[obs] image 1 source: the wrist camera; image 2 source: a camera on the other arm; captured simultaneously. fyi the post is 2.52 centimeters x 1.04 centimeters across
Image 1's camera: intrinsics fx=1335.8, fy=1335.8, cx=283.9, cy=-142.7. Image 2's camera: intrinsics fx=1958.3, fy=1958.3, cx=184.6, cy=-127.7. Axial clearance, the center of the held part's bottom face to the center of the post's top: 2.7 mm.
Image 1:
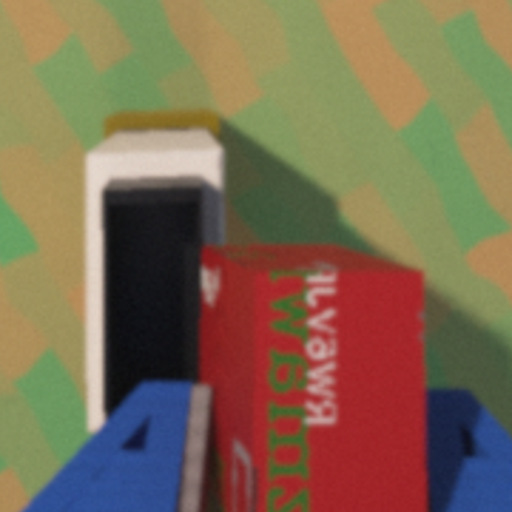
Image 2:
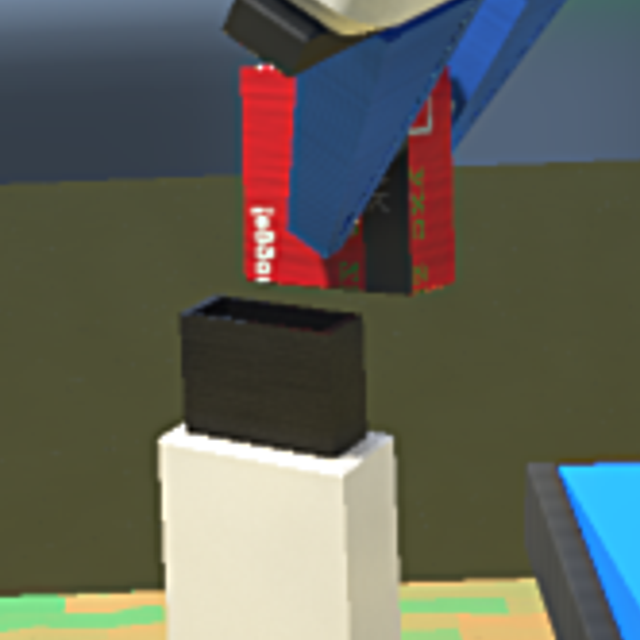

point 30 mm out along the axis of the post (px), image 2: [261, 112]
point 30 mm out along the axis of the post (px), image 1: [148, 377]
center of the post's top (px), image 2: [270, 313]
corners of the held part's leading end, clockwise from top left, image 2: [245, 281], [293, 268], [455, 282], [411, 296]
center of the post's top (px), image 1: [154, 315]
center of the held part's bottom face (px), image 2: [349, 282]
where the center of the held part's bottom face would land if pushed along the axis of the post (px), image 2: [350, 299]
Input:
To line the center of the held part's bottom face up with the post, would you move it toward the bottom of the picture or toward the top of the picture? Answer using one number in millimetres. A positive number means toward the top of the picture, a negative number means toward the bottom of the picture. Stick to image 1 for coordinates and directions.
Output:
7
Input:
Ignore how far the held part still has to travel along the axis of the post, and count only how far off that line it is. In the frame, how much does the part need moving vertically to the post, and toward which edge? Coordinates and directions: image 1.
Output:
7 mm, toward the top edge
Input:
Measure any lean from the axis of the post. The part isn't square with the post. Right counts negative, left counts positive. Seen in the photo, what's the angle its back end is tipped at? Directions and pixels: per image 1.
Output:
-6.2°
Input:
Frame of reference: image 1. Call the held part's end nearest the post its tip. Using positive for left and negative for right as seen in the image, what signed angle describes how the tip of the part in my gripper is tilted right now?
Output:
6.2°
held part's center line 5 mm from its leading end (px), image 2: [348, 248]
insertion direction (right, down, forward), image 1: [-0.08, 0.17, 0.98]
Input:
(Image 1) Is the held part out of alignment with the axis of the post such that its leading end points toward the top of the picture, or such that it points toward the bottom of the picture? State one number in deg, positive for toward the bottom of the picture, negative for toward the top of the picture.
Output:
2.5
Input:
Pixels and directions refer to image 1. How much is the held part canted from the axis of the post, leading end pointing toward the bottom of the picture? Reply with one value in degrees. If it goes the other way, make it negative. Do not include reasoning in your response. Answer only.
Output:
2.5
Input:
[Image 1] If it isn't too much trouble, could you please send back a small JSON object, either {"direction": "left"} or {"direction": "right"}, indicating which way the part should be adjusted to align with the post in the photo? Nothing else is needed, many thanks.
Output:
{"direction": "left"}
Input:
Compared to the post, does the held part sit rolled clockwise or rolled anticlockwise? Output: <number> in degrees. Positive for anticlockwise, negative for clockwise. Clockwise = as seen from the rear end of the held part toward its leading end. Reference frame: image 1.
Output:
-2.6
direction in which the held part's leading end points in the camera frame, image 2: [0.02, 1.00, -0.04]
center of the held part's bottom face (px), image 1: [266, 392]
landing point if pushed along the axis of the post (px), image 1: [265, 386]
